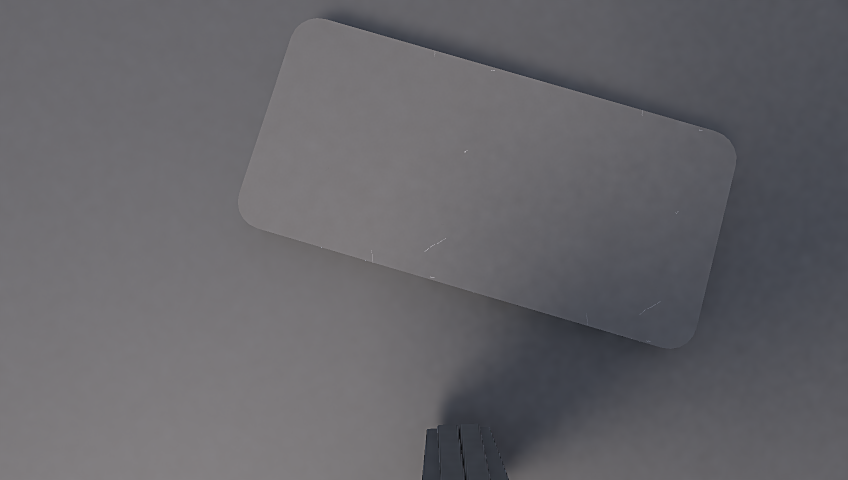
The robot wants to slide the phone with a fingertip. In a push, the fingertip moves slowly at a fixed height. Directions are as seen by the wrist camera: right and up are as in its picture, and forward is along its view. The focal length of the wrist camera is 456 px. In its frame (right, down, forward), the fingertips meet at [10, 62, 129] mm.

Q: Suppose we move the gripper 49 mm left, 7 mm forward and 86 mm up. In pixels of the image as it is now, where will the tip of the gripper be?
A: [293, 161]

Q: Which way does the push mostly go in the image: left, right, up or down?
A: up

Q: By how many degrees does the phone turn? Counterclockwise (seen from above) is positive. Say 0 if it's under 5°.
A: -22

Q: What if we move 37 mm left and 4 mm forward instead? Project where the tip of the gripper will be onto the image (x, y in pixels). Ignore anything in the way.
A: [331, 452]
